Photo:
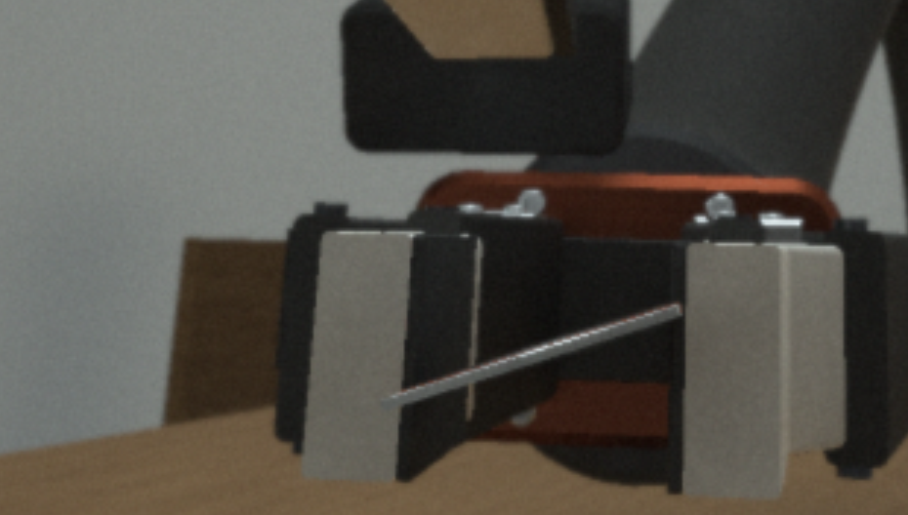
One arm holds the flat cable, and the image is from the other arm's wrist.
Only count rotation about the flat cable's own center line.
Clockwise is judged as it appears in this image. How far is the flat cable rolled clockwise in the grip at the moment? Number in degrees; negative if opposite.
-19

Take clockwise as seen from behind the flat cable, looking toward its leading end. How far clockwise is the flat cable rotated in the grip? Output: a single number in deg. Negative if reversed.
19

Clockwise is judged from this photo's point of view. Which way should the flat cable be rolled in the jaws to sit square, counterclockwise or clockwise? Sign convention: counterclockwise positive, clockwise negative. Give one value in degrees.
-19
